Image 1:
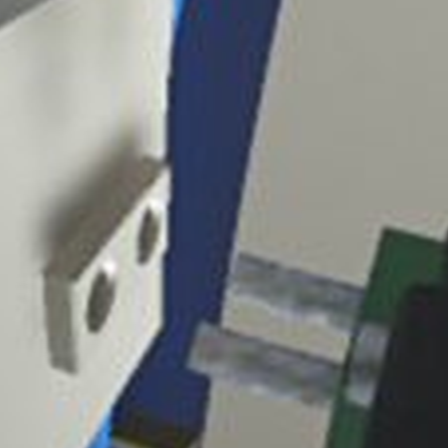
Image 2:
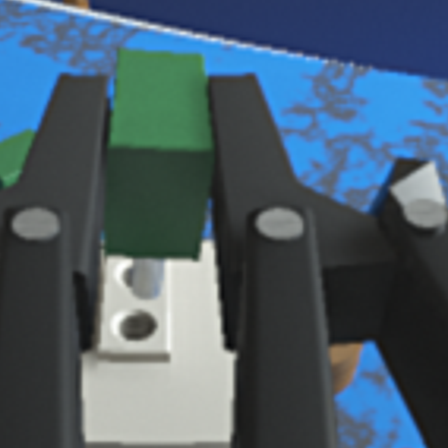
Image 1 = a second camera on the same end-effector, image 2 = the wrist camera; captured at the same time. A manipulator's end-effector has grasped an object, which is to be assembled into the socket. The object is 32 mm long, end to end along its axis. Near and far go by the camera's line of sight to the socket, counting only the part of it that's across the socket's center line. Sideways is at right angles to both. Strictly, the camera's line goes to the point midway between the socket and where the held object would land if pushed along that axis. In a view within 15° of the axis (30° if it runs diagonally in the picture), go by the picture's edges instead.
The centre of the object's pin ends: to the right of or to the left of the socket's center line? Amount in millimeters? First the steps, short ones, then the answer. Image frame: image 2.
Tip at (146, 262), socket at (135, 298)
Gap along the axis ≈ 9.1 mm
Pushed straight in, it lands at (147, 299)
Its miss has a component of 11.9 px to the right
Scale that way ≈ 6.11 px/mm
Offset = 11.9 / 6.11 = 1.9 mm
Final answer: 1.9 mm right
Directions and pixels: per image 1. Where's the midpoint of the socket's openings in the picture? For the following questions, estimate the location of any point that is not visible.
(126, 263)
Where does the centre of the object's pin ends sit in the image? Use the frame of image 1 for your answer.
(216, 308)
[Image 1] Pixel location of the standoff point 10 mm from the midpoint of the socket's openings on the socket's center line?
(227, 293)
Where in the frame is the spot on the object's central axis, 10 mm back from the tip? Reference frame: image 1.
(322, 339)
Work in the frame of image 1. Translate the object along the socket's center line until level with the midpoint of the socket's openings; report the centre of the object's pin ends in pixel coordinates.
(125, 281)
